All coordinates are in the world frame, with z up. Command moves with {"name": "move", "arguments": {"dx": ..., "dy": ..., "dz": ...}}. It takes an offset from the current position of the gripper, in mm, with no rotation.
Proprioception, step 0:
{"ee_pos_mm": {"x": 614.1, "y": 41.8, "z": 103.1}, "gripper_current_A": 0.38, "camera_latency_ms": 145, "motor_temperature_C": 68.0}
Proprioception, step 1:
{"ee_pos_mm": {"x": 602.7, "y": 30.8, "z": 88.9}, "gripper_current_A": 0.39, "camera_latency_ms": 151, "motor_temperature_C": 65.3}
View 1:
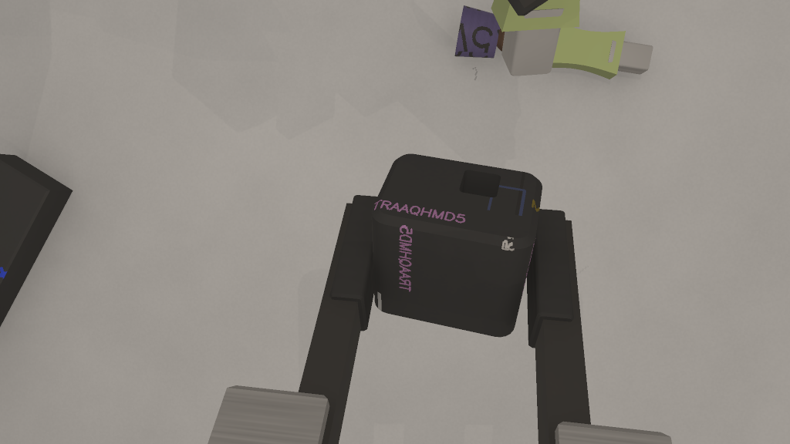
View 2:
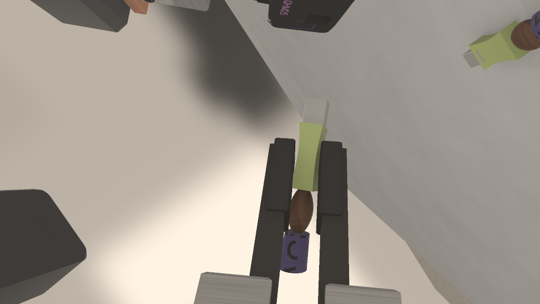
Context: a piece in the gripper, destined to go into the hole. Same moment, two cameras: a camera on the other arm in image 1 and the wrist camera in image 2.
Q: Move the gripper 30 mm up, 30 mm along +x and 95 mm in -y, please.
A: {"name": "move", "arguments": {"dx": 30.0, "dy": -95.0, "dz": 30.0}}
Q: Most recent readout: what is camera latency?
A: 151 ms
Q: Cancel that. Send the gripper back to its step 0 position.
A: {"name": "move", "arguments": {"dx": 11.4, "dy": 11.0, "dz": 14.2}}
